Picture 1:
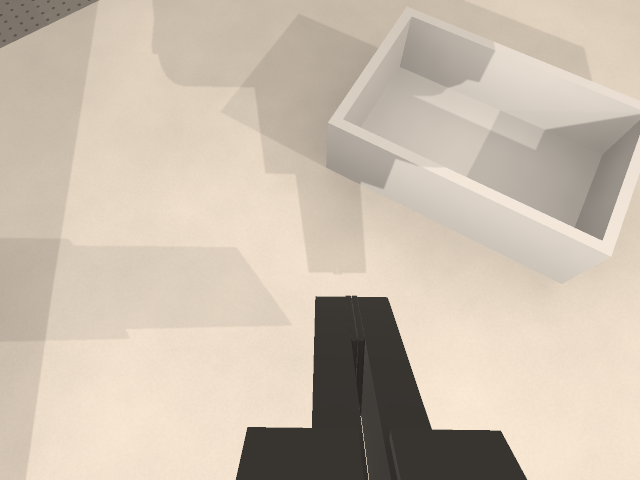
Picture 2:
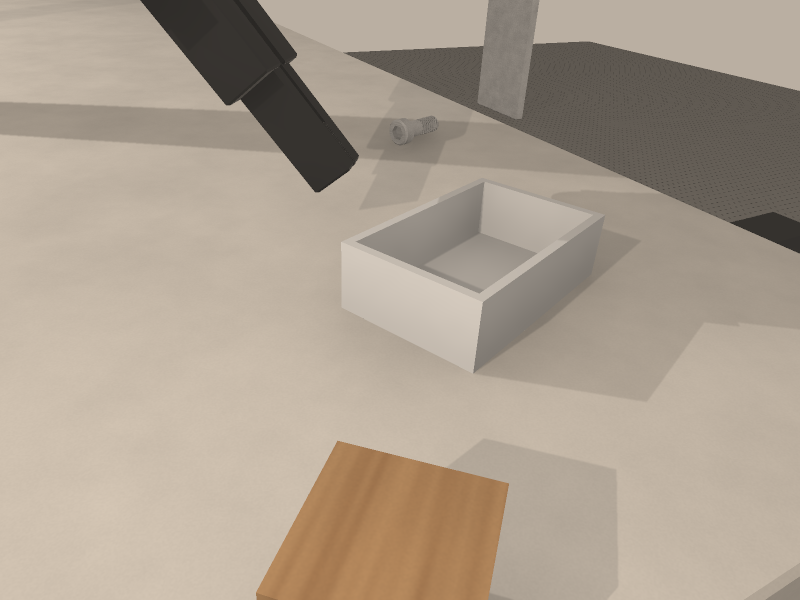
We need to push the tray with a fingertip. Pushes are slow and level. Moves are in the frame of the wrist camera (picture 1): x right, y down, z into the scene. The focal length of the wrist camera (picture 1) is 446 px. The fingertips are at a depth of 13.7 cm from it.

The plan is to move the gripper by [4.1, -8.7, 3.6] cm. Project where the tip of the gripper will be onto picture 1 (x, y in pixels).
[450, 85]

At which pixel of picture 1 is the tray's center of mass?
[478, 146]

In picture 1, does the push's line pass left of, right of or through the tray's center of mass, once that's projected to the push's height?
Left of it

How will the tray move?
It slides, and turns clockwise by about 35° (seen from above).
